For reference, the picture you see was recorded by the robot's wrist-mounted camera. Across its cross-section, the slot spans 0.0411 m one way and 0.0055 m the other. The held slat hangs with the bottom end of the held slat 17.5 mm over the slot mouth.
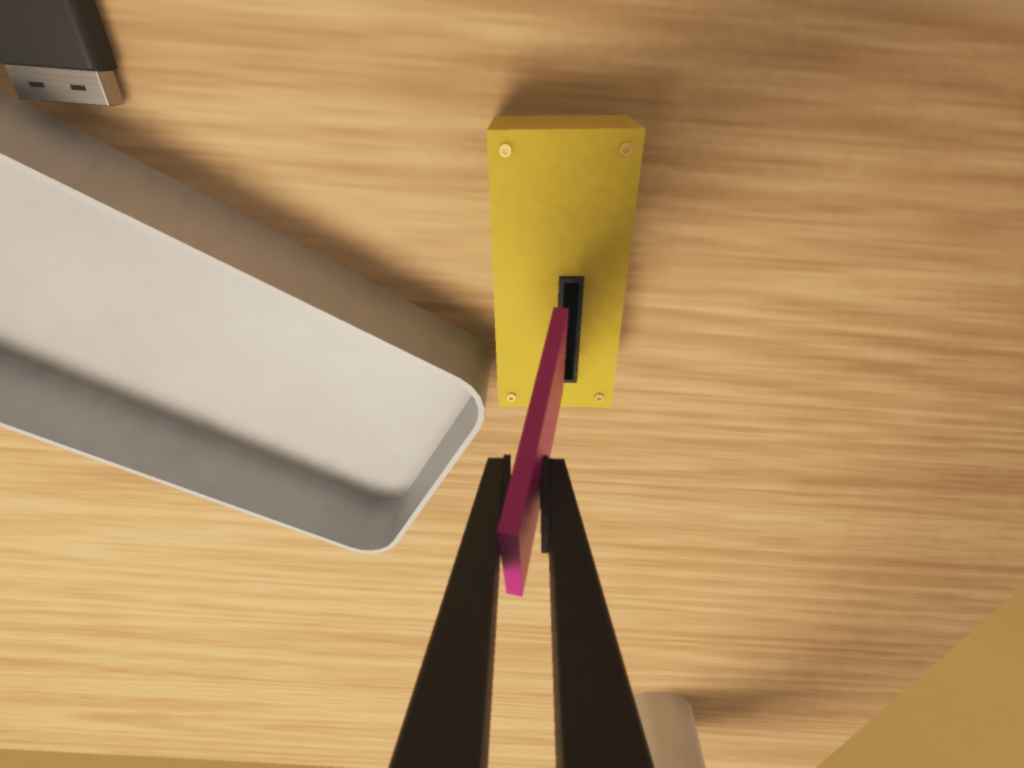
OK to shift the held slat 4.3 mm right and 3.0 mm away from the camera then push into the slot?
Not yet. Swing the held slat's rear end 13 degrees right and 13 degrees toward the camera, pivoting on its leading end. Then make that move, and guide it straight in.

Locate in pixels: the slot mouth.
(568, 334)

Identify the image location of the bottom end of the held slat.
(558, 353)

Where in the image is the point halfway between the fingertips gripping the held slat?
(525, 473)

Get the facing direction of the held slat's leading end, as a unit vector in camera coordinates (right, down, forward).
[0.21, -0.75, 0.63]

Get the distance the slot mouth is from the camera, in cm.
18.4 cm

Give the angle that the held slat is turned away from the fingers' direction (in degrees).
19

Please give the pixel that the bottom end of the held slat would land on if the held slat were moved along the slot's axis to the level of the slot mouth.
(556, 328)

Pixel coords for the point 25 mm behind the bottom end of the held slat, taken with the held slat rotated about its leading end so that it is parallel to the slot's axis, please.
(562, 395)
